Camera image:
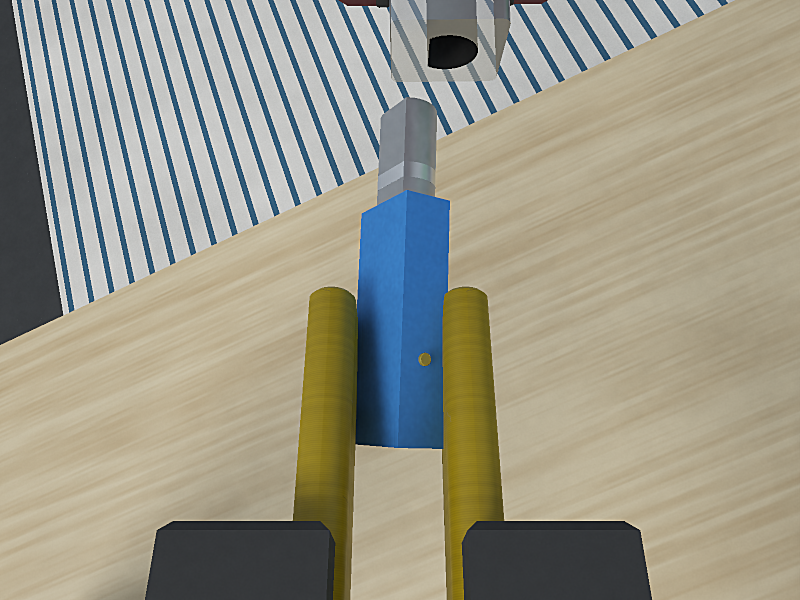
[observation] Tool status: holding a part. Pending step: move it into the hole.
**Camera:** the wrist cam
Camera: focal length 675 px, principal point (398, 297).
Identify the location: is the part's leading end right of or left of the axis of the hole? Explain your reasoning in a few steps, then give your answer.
Tip at (407, 110), hole at (446, 53)
Gap along the axis ≈ 7.6 mm
Pushed straight in, it lands at (406, 59)
Its miss has a component of 40.0 px left
Scale that way ≈ 7.42 px/mm
Offset = 40.0 / 7.42 = 5.4 mm
Answer: Left
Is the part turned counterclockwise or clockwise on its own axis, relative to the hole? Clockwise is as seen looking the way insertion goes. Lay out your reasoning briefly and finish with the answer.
Across its tip, its midline runs from (387, 104) to (426, 116)
Matched to the hole, that would run from (384, 109) to (430, 111)
So it's rolled about 32° clockwise
Answer: Clockwise
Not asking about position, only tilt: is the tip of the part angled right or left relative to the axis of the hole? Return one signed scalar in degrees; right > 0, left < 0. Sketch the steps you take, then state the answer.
Tip at (407, 110)
30 mm back along its center line: (399, 332)
If it were straight, that would be at (410, 332)
The difference has a component of 11.4 px left
At about 7.98 px/mm, that's 11.4 / 7.98 = 1.4 mm
Its tail end leans asin(1.4 / 30) = 3° that way, so its tip points right
Answer: 3
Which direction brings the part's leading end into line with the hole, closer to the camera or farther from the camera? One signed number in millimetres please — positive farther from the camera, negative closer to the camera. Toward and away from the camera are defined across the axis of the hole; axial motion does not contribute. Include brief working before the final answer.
Tip at (407, 110), hole at (446, 53)
Gap along the axis ≈ 7.6 mm
Pushed straight in, it lands at (406, 59)
Its miss has a component of 4.8 px farther from the camera
Scale that way ≈ 4.03 px/mm
Offset = 4.8 / 4.03 = 1.2 mm
Answer: -1.2
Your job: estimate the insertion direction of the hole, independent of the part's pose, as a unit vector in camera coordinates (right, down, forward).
[-0.01, -0.98, 0.20]
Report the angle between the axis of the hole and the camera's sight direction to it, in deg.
59°
